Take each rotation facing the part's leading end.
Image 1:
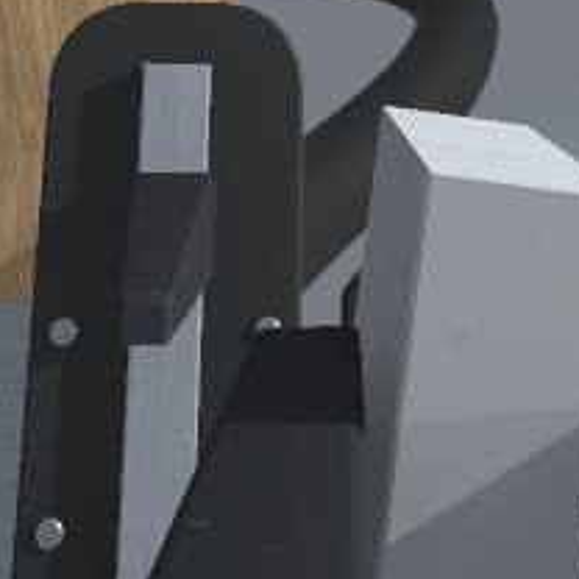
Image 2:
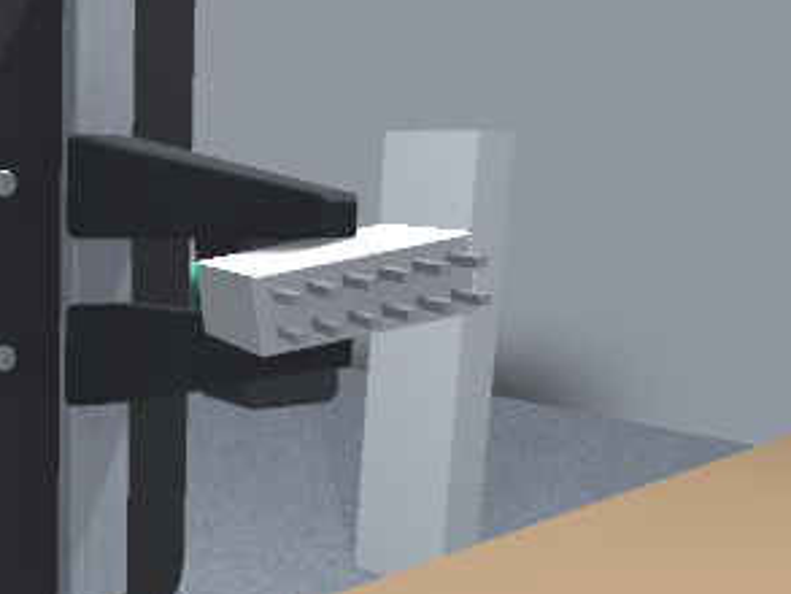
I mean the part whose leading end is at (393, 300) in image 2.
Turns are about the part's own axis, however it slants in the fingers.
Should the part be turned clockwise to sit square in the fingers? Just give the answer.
Yes
